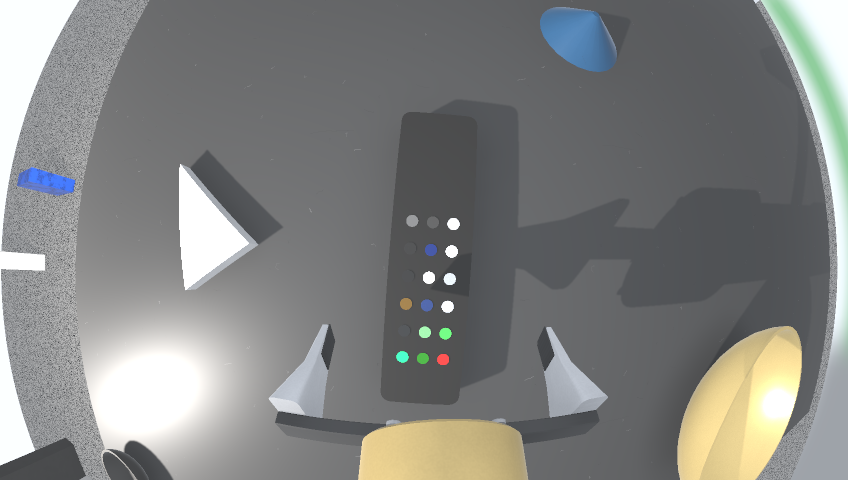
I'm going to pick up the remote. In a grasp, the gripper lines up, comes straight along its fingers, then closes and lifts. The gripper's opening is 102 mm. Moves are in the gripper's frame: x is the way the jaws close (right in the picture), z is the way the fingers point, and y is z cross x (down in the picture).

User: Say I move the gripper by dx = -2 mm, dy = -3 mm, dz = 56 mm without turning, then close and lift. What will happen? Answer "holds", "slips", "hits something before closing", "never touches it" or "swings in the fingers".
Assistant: holds

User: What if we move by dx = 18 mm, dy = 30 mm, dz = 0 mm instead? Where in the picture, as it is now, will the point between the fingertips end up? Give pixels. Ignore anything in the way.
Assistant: (467, 368)

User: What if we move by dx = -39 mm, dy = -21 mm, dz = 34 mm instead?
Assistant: (363, 255)

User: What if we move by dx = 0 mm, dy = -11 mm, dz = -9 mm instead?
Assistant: (440, 339)

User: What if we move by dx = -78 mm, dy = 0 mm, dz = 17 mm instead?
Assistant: (291, 303)

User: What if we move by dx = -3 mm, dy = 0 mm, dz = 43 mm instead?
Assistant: (431, 276)

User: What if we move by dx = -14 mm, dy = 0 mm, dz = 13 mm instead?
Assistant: (409, 316)

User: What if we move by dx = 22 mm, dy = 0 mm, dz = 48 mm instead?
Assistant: (472, 271)
